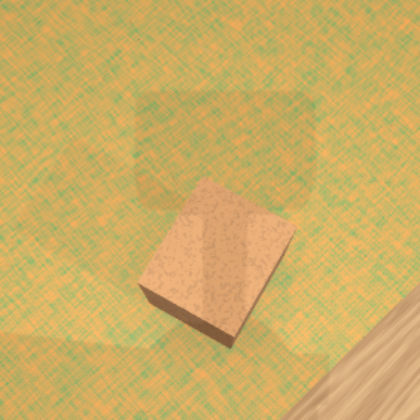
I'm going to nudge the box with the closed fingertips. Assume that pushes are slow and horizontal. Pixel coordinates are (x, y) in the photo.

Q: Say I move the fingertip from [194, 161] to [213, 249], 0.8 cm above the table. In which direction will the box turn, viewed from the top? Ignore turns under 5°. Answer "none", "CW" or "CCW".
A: none
